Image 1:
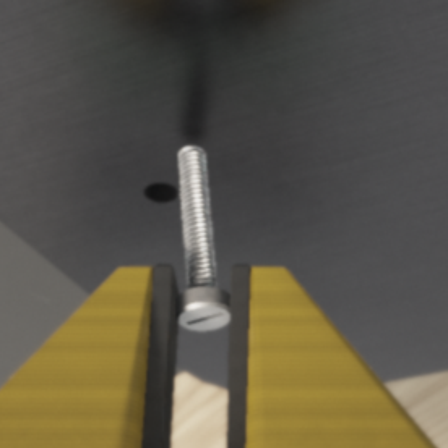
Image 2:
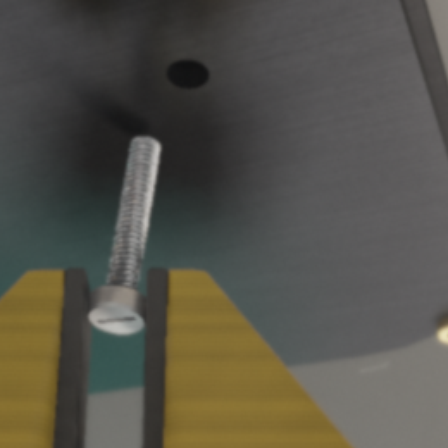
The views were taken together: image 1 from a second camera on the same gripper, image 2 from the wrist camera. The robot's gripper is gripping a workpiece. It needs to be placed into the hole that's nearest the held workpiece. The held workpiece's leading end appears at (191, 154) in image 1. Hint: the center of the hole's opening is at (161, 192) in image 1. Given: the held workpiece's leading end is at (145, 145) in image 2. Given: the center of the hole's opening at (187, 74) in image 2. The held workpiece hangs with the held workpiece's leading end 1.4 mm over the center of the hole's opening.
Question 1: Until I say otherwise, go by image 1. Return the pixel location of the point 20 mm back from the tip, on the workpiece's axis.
(204, 316)
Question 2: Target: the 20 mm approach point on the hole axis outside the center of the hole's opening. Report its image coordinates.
(156, 345)
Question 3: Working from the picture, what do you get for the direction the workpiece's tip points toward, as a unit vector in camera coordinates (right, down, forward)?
[-0.11, -0.90, 0.43]
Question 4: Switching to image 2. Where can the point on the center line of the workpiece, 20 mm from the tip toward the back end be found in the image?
(116, 317)
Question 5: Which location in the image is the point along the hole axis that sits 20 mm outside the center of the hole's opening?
(178, 256)
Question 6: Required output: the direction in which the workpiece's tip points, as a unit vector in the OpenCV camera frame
[0.11, -0.89, 0.44]
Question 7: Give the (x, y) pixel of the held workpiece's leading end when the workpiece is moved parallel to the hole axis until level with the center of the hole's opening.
(146, 134)
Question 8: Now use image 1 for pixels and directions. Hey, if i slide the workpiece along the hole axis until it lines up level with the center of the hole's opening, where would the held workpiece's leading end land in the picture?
(191, 143)
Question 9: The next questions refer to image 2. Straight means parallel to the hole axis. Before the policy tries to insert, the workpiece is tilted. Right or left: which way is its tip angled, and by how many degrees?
Right, 4 degrees
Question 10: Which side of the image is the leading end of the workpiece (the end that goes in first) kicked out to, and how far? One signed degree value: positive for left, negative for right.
-4°
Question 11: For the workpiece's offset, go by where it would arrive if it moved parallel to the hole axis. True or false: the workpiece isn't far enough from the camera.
False
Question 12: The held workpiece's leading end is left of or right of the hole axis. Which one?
left
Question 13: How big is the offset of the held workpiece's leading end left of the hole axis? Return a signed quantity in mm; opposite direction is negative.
+3.7
